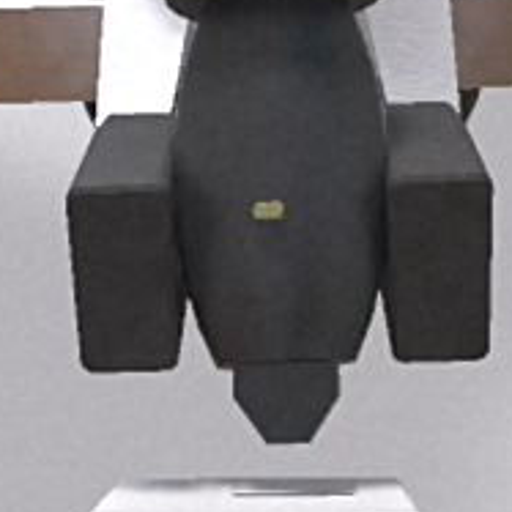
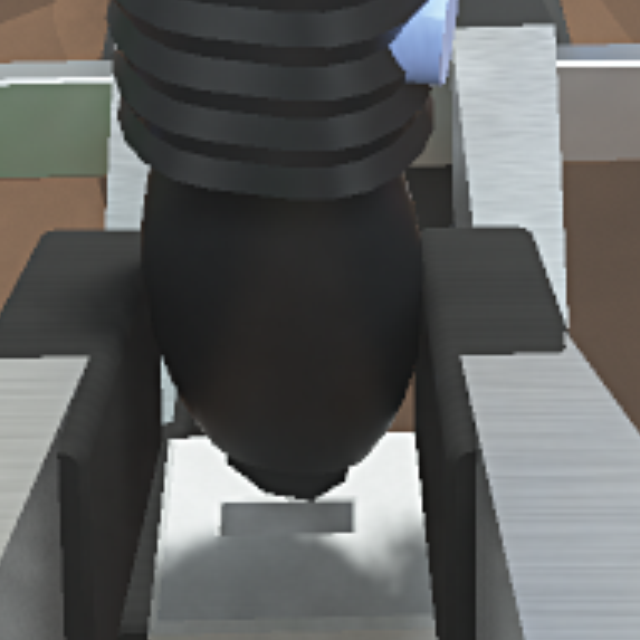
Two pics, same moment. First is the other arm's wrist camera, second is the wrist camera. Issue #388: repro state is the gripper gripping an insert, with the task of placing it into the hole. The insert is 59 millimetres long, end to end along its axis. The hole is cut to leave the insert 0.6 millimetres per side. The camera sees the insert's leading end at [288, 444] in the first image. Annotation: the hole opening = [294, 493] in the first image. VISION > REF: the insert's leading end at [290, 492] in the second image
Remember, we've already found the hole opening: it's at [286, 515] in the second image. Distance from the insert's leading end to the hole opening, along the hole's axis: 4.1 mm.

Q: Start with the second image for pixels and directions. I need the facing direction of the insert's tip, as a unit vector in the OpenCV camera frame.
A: [0.01, 0.75, 0.66]

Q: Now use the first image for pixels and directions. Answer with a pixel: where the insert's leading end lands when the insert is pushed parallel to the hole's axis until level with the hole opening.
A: [288, 490]

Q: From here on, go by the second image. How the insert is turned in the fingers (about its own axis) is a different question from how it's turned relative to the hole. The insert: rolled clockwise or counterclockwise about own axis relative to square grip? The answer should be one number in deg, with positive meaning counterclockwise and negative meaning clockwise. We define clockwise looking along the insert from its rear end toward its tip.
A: -11

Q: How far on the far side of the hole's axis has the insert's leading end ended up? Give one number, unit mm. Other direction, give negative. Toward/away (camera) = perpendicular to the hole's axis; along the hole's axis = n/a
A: -1.7

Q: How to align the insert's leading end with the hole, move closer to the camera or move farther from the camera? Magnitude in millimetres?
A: 1.7 mm farther

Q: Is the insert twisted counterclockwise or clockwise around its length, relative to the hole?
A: clockwise

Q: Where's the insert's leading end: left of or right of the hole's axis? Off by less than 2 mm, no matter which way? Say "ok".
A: ok

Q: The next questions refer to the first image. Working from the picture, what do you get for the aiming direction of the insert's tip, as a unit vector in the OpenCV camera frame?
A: [0.03, 0.99, -0.12]

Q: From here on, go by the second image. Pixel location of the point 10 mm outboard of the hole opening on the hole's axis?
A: [280, 419]

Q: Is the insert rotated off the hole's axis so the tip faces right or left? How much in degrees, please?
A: 1° left

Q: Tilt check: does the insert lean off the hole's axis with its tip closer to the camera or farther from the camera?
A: farther

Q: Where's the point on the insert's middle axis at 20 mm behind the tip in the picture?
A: [283, 323]

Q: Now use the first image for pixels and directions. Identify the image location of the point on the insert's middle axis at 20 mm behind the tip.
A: [281, 219]

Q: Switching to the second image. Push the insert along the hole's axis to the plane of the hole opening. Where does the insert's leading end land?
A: [292, 531]

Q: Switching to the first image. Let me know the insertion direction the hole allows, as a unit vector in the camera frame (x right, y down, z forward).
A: [0.01, 1.00, 0.07]

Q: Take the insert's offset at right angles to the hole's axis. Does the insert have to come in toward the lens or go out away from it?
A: in

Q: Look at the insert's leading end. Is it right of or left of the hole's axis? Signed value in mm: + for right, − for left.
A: -0.5
